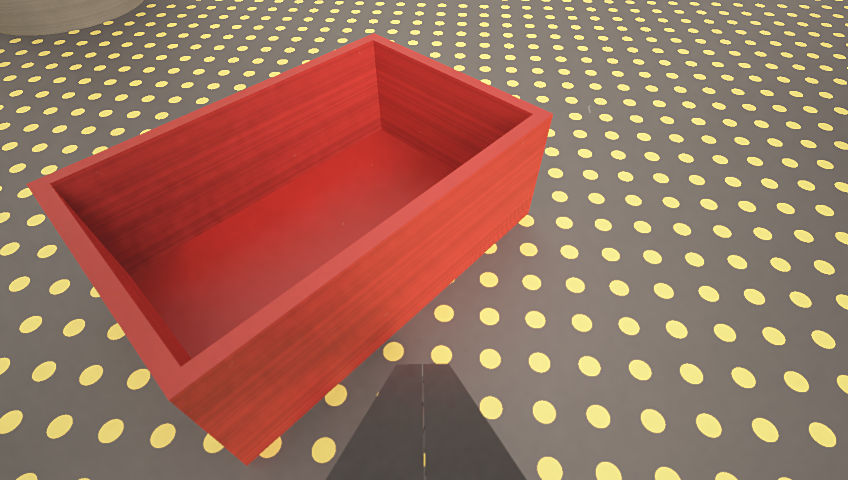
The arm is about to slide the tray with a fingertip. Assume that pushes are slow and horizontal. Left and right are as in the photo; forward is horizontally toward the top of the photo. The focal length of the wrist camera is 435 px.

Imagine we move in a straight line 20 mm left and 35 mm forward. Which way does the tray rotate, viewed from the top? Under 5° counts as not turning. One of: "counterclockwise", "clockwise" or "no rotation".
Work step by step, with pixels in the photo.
The push goes from [422, 376] to [354, 256].
In the photo, it goes mostly up.
The center of mass is at [327, 213]. Projected to the push's height, it's at [328, 217].
The push's line passes through the center of mass.
Pushing up, through the center of mass, slides it with almost no turn.
Answer: no rotation

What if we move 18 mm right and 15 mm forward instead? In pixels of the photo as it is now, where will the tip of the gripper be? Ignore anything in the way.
[495, 318]

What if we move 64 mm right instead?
[701, 375]

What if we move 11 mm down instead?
[423, 394]

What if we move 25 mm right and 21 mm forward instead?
[519, 299]

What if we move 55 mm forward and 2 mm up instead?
[422, 203]
